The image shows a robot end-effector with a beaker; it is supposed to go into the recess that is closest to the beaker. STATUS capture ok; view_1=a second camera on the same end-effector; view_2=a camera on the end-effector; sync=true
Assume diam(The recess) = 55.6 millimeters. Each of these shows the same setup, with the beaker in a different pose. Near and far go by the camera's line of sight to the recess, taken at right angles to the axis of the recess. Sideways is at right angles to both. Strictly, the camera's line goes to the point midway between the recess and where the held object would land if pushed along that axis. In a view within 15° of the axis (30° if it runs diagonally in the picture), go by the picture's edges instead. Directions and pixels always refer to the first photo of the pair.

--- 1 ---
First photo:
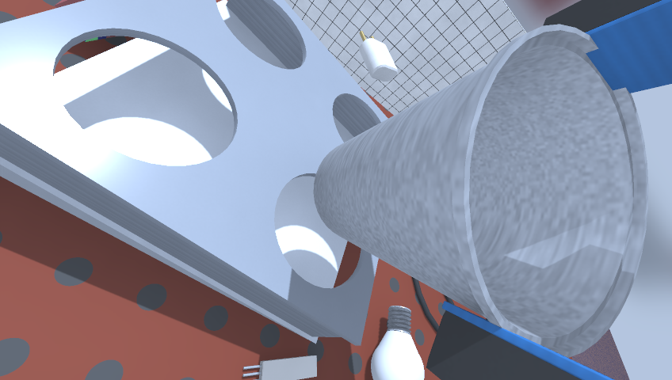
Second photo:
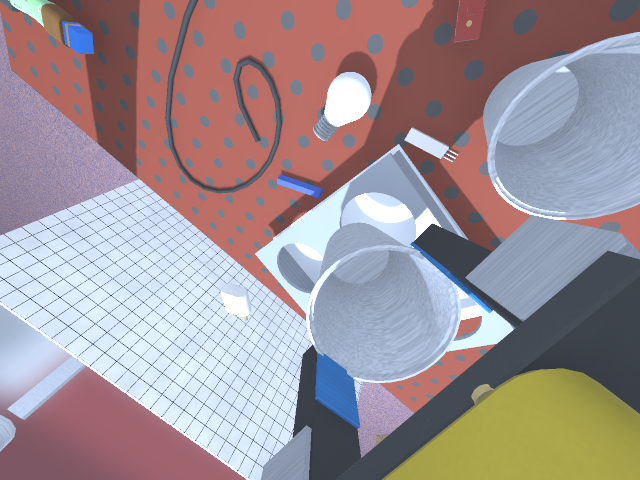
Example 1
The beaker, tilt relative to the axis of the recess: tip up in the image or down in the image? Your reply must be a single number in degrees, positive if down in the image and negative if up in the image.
-14
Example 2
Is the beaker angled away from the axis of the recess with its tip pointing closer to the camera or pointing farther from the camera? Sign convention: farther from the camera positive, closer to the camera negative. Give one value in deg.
25
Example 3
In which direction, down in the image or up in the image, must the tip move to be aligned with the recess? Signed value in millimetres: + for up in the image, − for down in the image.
-9
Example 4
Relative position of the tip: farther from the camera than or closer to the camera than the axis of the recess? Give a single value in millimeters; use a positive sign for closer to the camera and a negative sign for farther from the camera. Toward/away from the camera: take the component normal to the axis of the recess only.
-7

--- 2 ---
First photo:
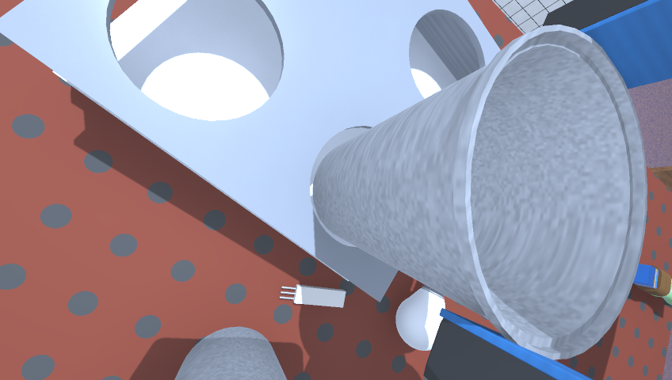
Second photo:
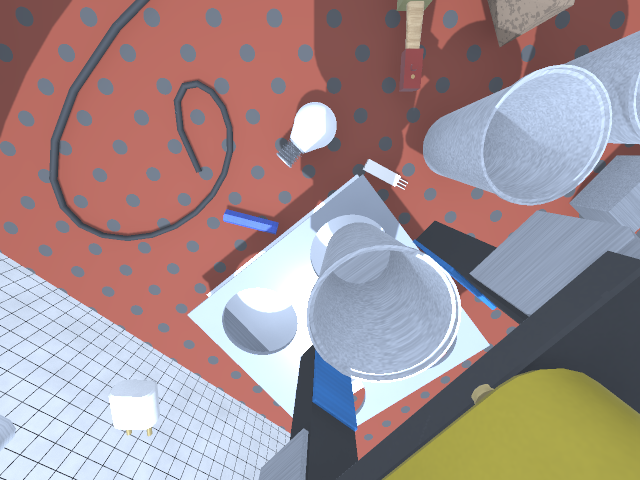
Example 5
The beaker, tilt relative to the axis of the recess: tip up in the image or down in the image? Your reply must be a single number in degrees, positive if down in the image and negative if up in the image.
0
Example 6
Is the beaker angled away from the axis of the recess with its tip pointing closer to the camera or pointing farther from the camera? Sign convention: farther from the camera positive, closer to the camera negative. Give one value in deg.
0
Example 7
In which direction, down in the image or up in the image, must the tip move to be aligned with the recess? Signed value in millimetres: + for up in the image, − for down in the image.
2
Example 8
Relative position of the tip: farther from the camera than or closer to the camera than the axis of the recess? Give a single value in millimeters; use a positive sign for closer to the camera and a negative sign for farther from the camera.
5

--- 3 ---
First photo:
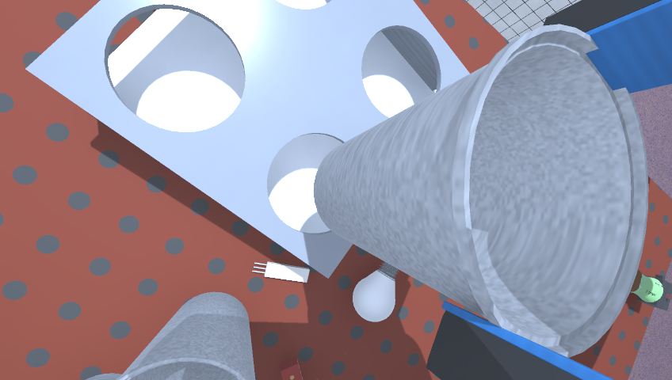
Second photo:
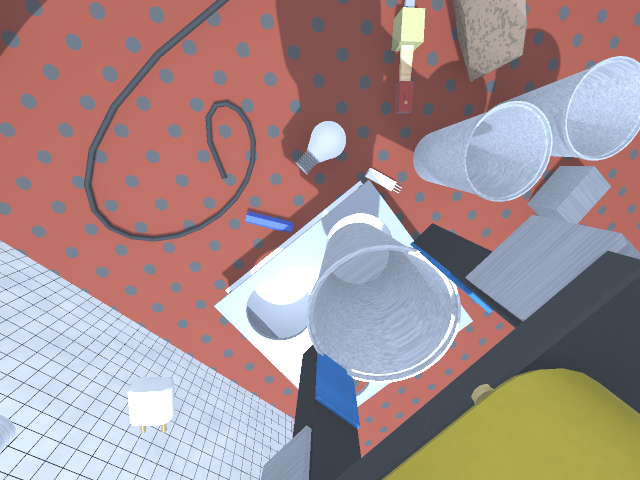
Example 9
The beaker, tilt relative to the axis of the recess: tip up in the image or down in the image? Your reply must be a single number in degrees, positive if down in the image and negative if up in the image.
4
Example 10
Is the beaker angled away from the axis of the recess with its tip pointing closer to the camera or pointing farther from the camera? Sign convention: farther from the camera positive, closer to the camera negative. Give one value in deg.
-4
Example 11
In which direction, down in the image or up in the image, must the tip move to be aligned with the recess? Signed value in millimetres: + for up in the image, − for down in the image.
0
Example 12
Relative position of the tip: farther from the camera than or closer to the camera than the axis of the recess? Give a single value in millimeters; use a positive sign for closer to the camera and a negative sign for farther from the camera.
-9

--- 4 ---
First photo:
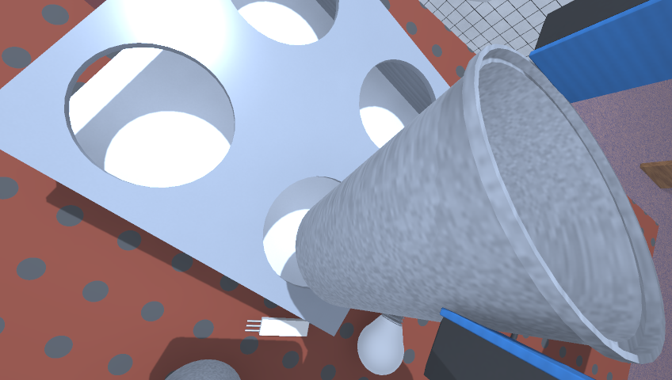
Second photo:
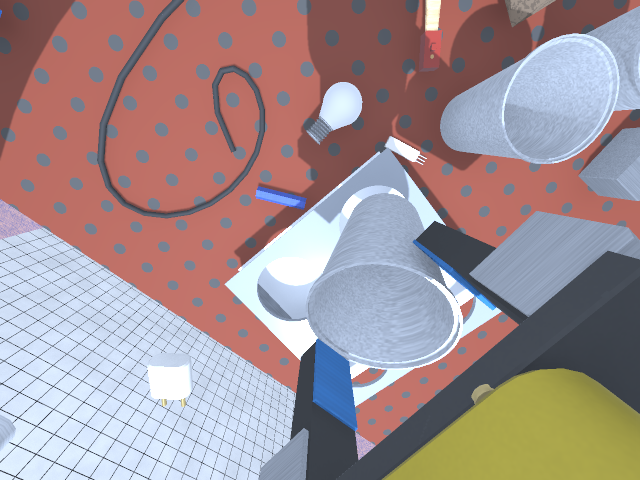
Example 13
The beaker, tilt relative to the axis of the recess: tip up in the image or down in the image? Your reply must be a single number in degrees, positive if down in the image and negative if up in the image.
21
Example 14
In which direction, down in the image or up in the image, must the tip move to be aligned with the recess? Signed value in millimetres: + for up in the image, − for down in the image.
3
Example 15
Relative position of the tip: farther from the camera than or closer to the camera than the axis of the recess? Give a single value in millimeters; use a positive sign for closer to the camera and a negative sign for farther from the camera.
-3
